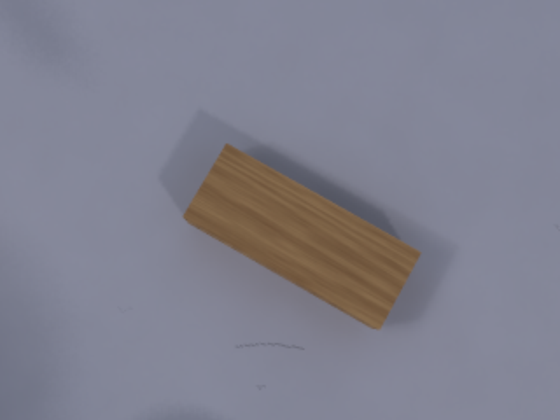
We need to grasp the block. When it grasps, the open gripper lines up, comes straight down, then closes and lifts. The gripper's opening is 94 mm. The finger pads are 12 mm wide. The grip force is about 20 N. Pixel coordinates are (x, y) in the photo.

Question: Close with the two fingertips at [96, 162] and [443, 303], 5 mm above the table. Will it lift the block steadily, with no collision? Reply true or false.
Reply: true
